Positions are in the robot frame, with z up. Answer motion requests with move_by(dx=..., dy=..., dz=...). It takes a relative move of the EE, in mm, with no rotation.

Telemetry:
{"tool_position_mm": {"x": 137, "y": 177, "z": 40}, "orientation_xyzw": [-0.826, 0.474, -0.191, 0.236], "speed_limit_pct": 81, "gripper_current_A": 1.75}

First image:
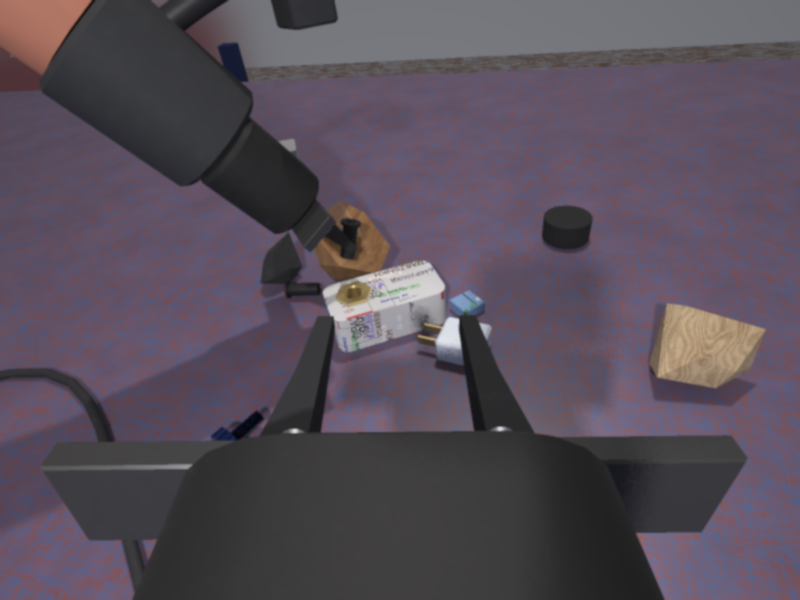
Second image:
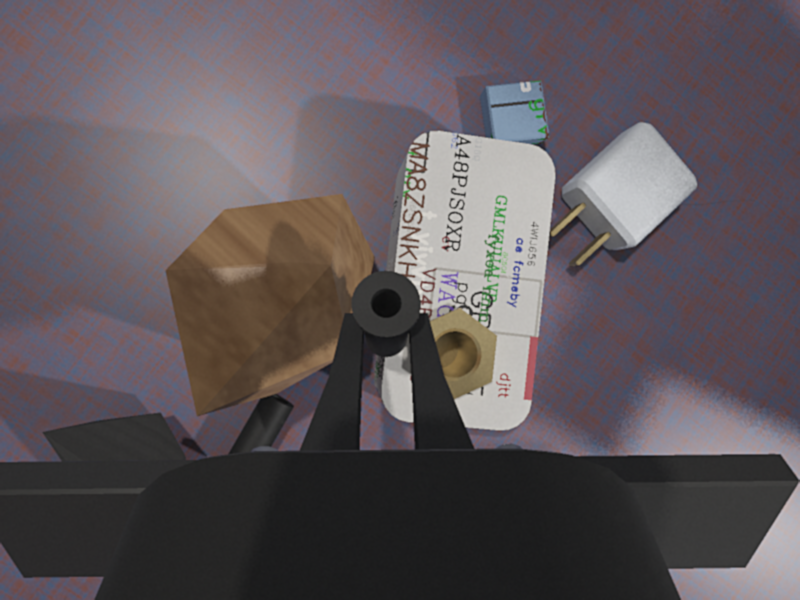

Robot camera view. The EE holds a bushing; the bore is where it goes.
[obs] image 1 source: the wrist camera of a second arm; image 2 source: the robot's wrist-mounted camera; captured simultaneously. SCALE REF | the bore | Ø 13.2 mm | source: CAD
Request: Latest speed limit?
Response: 81%
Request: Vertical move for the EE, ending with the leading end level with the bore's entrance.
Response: move_by(dx=0, dy=0, dz=-16)
